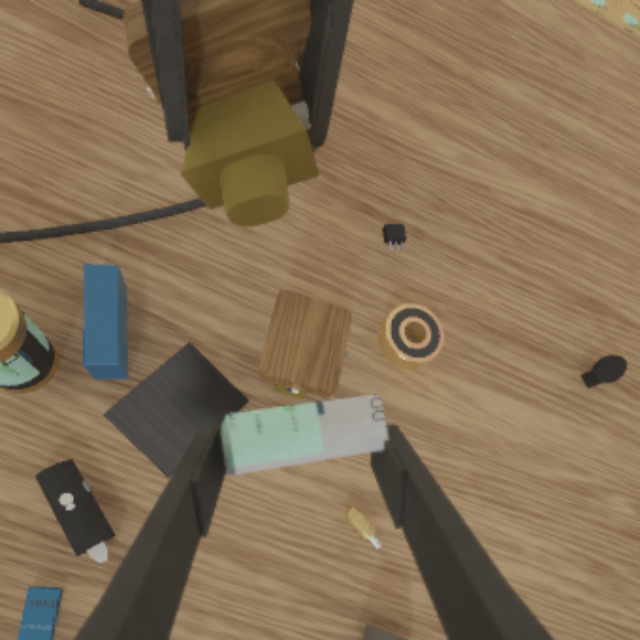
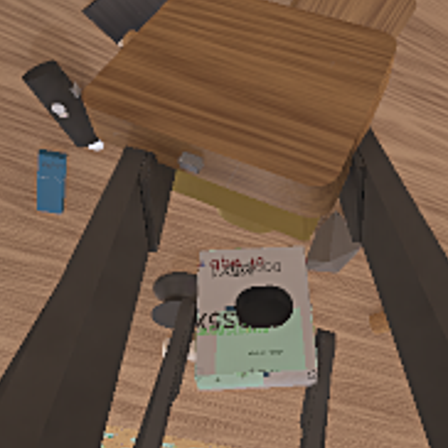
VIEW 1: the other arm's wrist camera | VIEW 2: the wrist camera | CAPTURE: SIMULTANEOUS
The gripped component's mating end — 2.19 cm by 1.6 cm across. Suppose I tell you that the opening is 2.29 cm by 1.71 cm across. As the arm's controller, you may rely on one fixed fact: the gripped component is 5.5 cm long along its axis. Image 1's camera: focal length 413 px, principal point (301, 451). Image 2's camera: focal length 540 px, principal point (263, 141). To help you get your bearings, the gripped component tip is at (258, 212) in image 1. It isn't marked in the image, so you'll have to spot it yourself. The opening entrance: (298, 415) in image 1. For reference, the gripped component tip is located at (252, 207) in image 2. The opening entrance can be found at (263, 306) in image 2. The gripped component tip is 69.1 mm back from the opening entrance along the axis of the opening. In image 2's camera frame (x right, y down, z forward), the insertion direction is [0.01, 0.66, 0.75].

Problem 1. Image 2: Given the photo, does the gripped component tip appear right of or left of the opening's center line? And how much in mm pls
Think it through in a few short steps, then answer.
Tip at (252, 207), opening at (263, 306)
Gap along the axis ≈ 69.1 mm
Pushed straight in, it lands at (257, 308)
Its miss has a component of 6.4 px left
Scale that way ≈ 2.59 px/mm
Offset = 6.4 / 2.59 = 2.5 mm
Answer: 2.5 mm left

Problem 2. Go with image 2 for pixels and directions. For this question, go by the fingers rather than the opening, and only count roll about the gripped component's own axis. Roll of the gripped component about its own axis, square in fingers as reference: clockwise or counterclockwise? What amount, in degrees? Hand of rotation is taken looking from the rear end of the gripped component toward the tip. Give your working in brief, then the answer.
Across its tip, its midline runs from (220, 195) to (284, 219)
Square in the fingers, that would run from (216, 208) to (287, 205)
So it's rolled about 27° clockwise
Answer: 27° clockwise

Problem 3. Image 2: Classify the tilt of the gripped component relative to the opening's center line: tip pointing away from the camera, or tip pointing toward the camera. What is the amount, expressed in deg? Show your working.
If it were straight, the gripped component would be seen about 35° from end-on
It's seen about 33° from end-on
Its rear end leans 35 - 33 = 2° toward the camera, so its tip points away from the camera
Answer: 2° away

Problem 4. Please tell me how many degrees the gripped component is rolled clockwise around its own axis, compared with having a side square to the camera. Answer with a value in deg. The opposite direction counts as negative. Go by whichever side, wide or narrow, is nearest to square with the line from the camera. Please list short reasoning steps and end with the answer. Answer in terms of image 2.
Across its tip, its midline runs from (220, 195) to (284, 219)
Square to the camera, that would run from (216, 208) to (287, 205)
So it's rolled about 27° clockwise
Answer: +27

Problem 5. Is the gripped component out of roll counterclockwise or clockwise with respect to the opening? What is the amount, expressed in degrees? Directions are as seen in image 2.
27° clockwise

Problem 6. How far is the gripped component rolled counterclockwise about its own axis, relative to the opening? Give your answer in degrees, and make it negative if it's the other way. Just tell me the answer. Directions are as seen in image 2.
-27

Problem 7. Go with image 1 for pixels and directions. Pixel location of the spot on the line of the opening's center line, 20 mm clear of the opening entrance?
(289, 356)

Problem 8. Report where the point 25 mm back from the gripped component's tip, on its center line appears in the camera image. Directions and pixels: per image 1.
(246, 137)

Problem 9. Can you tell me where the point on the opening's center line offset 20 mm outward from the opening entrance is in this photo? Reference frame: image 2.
(263, 282)

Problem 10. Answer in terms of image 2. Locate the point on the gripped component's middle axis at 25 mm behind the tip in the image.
(249, 153)

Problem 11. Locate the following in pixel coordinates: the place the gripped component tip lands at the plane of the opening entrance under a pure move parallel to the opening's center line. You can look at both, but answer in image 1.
(292, 415)

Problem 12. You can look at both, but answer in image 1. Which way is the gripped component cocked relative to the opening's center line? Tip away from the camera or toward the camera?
Away

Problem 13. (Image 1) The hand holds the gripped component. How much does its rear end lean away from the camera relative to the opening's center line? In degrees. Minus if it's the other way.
-2
